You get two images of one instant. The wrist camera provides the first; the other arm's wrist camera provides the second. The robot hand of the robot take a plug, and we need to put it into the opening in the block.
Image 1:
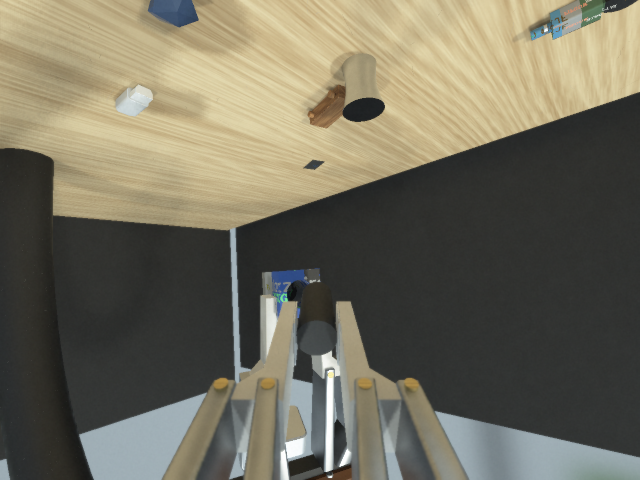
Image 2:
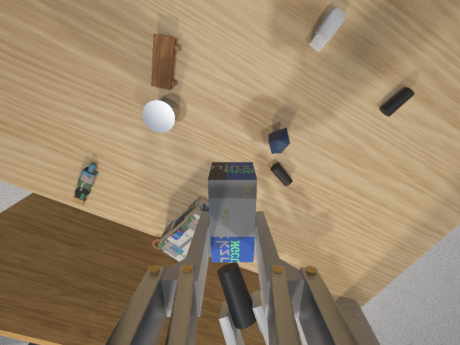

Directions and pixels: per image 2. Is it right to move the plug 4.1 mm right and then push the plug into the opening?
Not yet. Swing the plug's tail end 19 degrees left and 26 degrees away from the camera, pivoting on its tip. Then make that move, and slide it straight in.
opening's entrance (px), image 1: [300, 293]
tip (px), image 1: [316, 294]
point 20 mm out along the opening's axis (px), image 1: [310, 295]
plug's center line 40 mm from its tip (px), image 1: [316, 335]
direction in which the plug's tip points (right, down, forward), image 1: [-0.01, -0.32, 0.95]
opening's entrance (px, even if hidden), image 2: [232, 247]
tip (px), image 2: [227, 267]
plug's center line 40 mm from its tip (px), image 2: [244, 316]
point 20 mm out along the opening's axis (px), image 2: [232, 266]
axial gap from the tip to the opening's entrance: 21.2 mm
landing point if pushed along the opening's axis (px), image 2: [227, 246]
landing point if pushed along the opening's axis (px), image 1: [306, 293]

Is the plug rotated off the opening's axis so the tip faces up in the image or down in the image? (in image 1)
up

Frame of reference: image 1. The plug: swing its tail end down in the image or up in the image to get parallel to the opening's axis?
up
